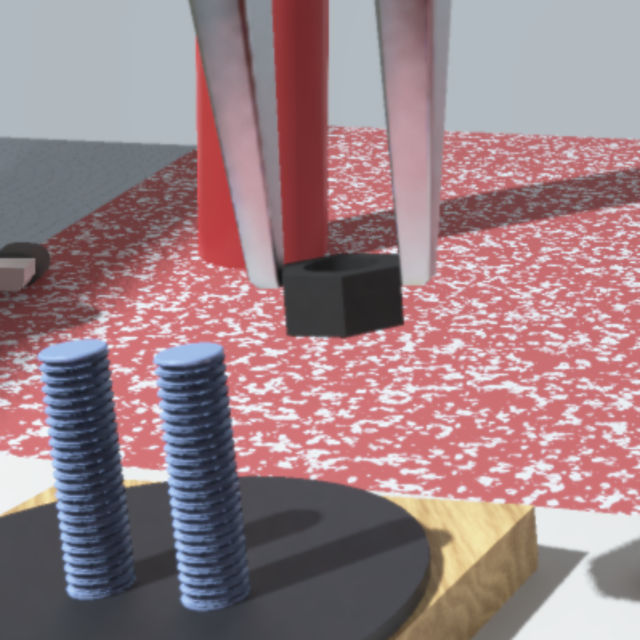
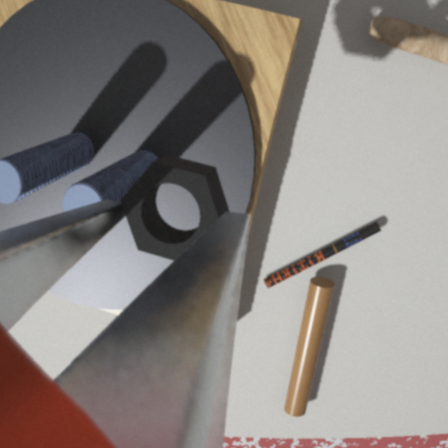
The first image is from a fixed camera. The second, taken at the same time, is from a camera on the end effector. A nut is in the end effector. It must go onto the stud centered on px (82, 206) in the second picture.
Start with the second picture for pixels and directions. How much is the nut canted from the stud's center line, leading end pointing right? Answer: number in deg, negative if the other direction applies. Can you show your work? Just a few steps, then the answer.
Leading end at (183, 202)
10 mm back along its center line: (173, 210)
If it were straight, that would be at (173, 212)
The difference has a component of 0.5 px right
At about 3.4 px/mm, that's 0.5 / 3.4 = 0.1 mm
Its back end leans asin(0.1 / 10) = 1° that way, so its leading end points left
Answer: -1
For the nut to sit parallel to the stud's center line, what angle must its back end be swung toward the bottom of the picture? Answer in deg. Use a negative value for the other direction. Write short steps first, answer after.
Leading end at (183, 202)
10 mm back along its center line: (173, 210)
If it were straight, that would be at (173, 212)
The difference has a component of 1.2 px toward the top of the picture
At about 3.49 px/mm, that's 1.2 / 3.49 = 0.3 mm
Its back end leans asin(0.3 / 10) = 2° that way, so its leading end points toward the bottom of the picture
Answer: +2
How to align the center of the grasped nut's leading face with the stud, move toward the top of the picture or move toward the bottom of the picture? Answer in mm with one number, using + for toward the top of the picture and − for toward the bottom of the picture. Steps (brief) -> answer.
Leading end at (183, 202), stud at (82, 206)
Gap along the axis ≈ 3.9 mm
Pushed straight on, it lands at (186, 198)
Its miss has a component of 8.4 px toward the top of the picture
Scale that way ≈ 3.15 px/mm
Offset = 8.4 / 3.15 = 2.7 mm
Answer: -2.7
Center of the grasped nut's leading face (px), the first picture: (345, 323)
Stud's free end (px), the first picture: (188, 351)
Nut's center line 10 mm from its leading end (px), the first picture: (342, 280)
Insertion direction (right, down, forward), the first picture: [0.07, 0.99, 0.13]
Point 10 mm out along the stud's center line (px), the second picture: (68, 216)
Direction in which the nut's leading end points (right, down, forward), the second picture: [-0.02, -0.23, 0.97]
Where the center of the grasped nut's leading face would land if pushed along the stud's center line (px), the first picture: (347, 340)
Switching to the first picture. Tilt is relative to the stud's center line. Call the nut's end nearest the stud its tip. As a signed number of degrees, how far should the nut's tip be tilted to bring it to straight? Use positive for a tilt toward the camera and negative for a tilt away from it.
-2°
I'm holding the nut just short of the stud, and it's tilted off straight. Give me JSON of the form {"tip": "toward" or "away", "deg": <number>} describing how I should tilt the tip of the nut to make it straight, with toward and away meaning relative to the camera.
{"tip": "away", "deg": 2}
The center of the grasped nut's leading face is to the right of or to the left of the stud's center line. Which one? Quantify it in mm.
Right, 34.8 mm
